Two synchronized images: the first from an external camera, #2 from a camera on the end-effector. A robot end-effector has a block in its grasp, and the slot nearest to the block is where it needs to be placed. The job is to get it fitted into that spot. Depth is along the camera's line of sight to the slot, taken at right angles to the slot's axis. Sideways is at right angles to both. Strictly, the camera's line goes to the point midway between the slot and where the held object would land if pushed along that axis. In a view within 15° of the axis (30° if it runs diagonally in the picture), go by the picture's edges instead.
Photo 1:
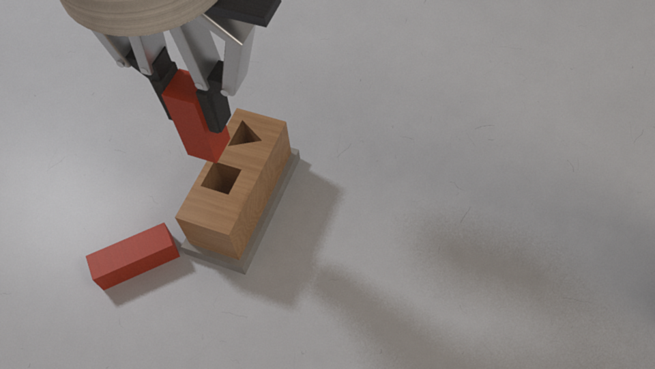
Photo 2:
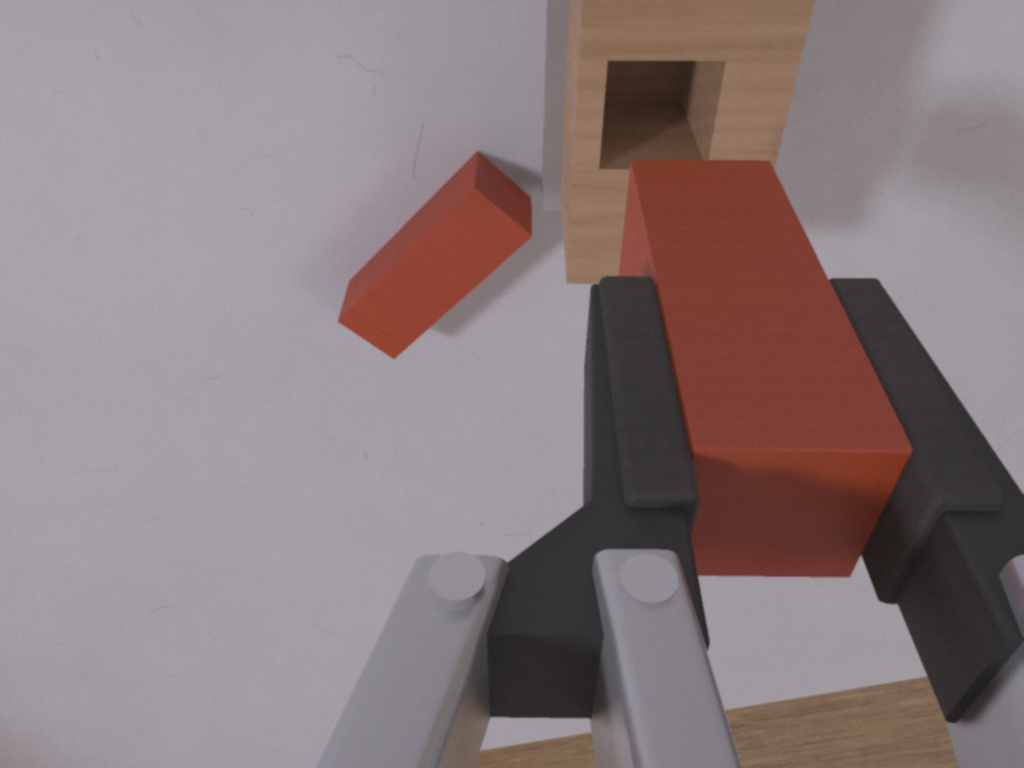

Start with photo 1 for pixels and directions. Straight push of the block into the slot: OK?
Yes. It's lined up and straight, so guide it straight in.
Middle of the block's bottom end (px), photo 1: x=209, y=146
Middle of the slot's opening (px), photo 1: x=221, y=177
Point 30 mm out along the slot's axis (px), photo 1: x=212, y=153
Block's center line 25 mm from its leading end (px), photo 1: x=200, y=123
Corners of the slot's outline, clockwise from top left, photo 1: x=214, y=161, x=241, y=169, x=228, y=194, x=200, y=185
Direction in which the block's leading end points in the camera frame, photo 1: [0.04, 0.52, 0.85]
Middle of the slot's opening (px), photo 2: x=659, y=117
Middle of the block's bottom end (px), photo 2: x=689, y=220
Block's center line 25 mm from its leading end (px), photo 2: x=718, y=315
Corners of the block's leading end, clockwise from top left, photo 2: x=630, y=158, x=769, y=159, x=742, y=275, x=618, y=274
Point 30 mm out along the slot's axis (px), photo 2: x=682, y=194
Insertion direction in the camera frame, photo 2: [0.01, -0.67, 0.74]
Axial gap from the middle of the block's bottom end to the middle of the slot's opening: 38.1 mm
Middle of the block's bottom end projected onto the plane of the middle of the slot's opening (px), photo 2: x=659, y=118
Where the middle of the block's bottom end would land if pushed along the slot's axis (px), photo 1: x=221, y=177
